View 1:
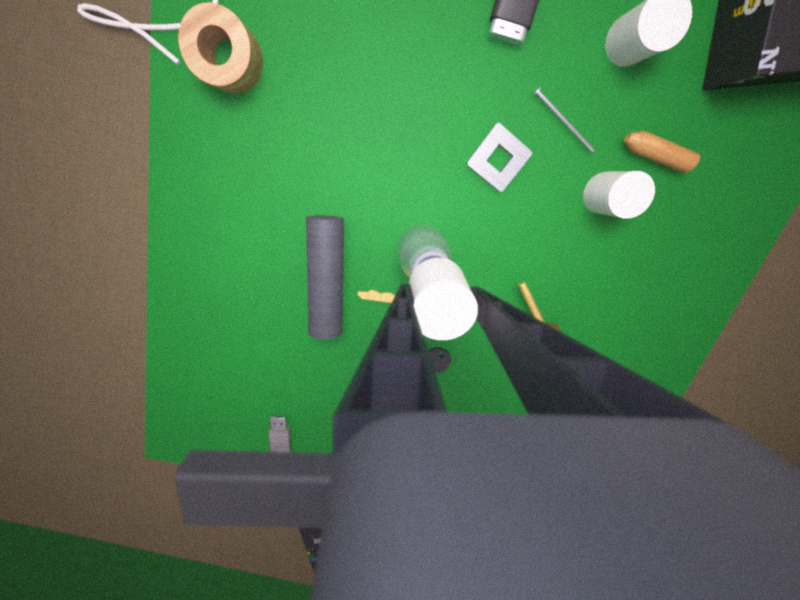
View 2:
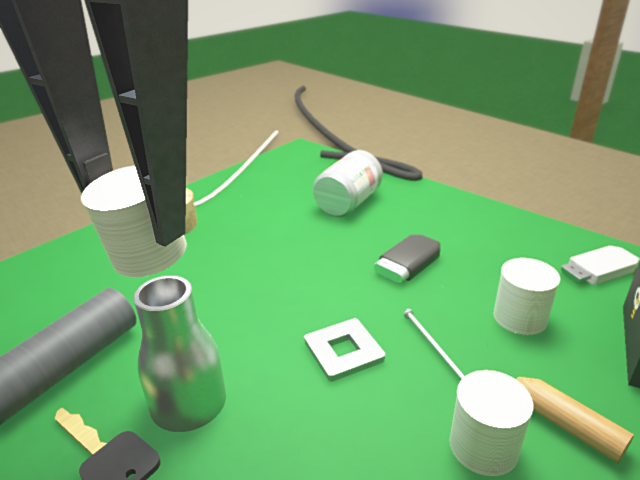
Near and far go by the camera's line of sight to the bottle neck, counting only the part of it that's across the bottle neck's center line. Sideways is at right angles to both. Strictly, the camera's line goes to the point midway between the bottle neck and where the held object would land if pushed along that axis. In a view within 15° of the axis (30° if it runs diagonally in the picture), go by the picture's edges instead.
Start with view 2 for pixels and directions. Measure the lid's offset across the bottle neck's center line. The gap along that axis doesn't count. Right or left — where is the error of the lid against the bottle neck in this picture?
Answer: Left
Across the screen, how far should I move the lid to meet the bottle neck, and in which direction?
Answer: 1.2 mm to the right
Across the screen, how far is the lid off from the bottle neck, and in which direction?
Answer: 1.2 mm to the left
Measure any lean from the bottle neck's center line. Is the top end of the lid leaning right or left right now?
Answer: Left
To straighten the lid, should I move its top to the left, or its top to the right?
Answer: Top to the right
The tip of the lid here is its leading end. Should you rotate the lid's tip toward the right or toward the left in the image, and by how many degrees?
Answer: Toward the left, 7°
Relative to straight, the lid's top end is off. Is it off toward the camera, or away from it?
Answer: toward
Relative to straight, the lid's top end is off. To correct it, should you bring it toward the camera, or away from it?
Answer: away
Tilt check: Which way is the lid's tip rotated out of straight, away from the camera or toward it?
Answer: The tip is rotated 4° away from the camera.
